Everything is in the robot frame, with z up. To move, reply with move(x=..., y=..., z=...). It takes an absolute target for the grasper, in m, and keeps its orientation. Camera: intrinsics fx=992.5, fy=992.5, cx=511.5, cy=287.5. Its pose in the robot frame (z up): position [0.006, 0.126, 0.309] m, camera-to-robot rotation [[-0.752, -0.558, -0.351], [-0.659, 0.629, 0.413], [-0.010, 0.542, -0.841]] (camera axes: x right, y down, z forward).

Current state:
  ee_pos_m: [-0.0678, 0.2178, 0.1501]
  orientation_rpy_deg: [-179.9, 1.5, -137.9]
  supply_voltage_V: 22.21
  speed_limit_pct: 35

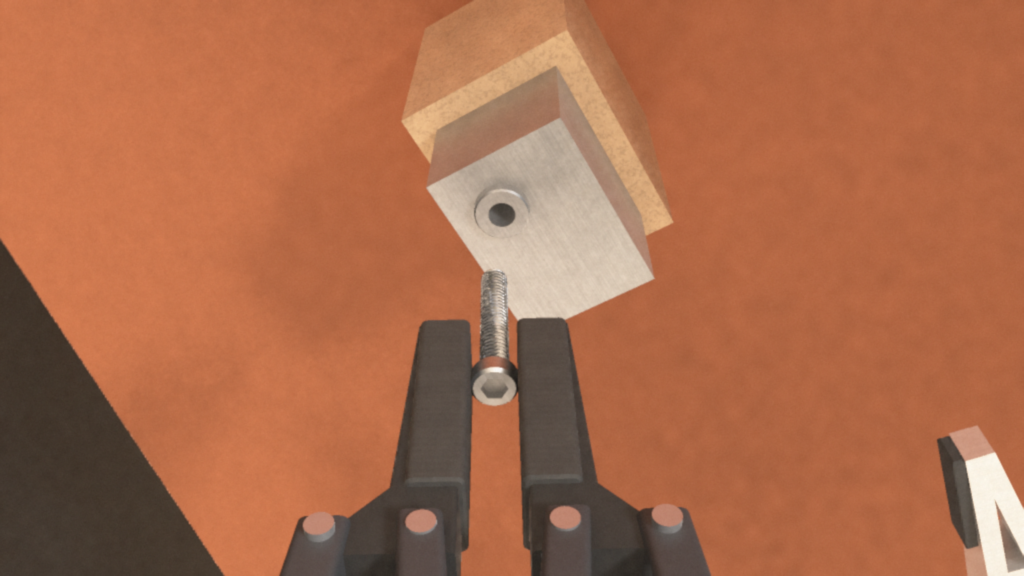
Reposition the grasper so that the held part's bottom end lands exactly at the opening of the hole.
move(x=-0.0633, y=0.2104, z=0.1359)
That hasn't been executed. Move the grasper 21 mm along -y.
move(x=-0.0678, y=0.1968, z=0.1501)
